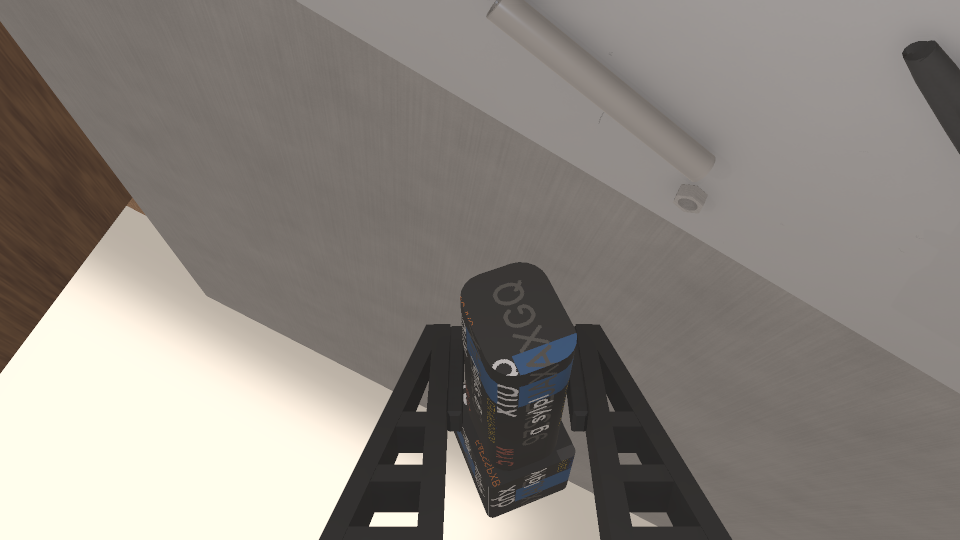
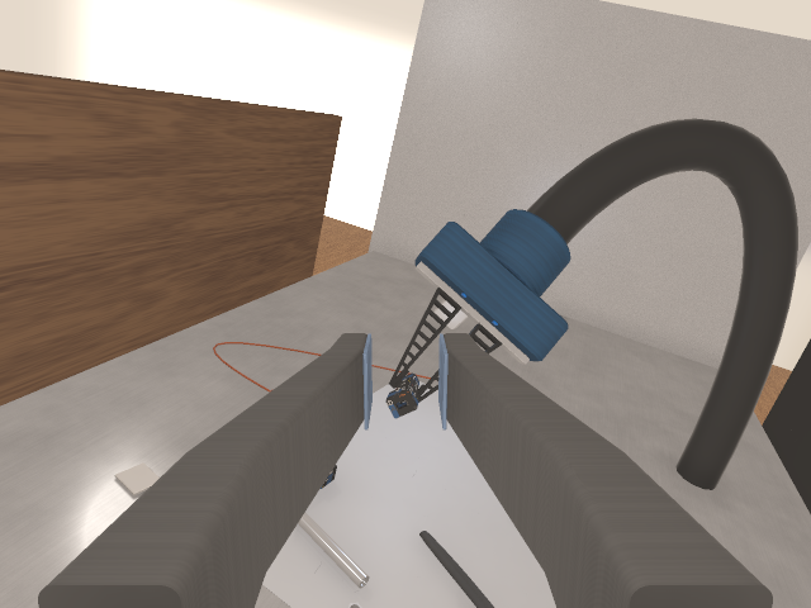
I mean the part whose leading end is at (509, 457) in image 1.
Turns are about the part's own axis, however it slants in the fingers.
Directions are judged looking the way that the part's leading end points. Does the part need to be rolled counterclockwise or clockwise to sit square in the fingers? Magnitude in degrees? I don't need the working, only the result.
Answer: 21.7° clockwise
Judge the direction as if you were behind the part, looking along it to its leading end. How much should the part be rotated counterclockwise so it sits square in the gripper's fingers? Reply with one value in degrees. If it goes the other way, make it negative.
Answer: -21.7
